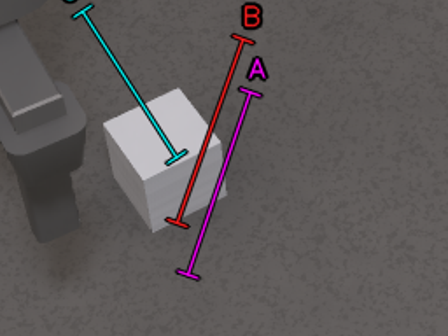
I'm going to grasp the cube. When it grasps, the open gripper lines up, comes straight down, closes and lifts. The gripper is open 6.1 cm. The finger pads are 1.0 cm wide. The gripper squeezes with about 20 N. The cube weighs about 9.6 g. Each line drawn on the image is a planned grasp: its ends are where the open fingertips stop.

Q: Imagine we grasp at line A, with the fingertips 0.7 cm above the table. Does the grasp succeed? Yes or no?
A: No
